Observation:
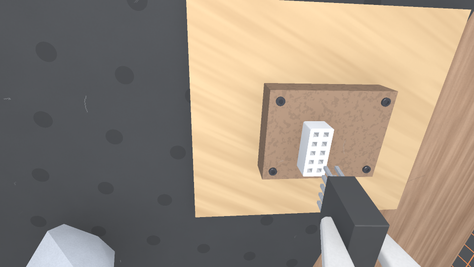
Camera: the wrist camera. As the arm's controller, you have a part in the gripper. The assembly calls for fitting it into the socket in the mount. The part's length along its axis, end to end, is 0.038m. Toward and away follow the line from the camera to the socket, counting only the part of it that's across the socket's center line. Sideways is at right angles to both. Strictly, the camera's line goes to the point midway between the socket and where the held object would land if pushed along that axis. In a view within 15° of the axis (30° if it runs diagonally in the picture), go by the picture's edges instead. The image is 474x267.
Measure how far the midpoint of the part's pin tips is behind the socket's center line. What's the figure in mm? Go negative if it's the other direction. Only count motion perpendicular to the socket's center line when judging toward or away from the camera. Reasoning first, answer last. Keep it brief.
Tip at x=326, y=185, socket at x=317, y=153
Gap along the axis ≈ 11.6 mm
Pushed straight in, it lands at x=317, y=171
Its miss has a component of 14.8 px away from the viewer
Scale that way ≈ 1.59 px/mm
Offset = 14.8 / 1.59 = 9.3 mm
Final answer: 9.3
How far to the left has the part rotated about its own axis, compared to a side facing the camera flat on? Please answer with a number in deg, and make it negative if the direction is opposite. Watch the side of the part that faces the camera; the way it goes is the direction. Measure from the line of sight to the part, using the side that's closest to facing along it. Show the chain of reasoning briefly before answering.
Across its tip, its midline runs from x=320, y=185 to x=333, y=185
Square to the camera, that would run from x=320, y=187 to x=333, y=182
So it's rolled about 30° to the right
Final answer: -30
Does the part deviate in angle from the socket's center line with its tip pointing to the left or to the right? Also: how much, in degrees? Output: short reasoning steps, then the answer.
Tip at x=326, y=185
30 mm back along its center line: x=353, y=235
If it were straight, that would be at x=361, y=233
The difference has a component of 8.1 px to the left
At about 2.76 px/mm, that's 8.1 / 2.76 = 2.9 mm
Its tail end leans asin(2.9 / 30) = 6° that way, so its tip points to the right
Final answer: 6° right
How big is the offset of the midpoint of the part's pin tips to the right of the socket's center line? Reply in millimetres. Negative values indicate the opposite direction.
-5.8
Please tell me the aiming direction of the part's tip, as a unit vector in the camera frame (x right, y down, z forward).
[0.01, -0.43, 0.90]
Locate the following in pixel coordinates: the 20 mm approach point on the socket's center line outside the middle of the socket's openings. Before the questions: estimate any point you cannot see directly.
x=336, y=175
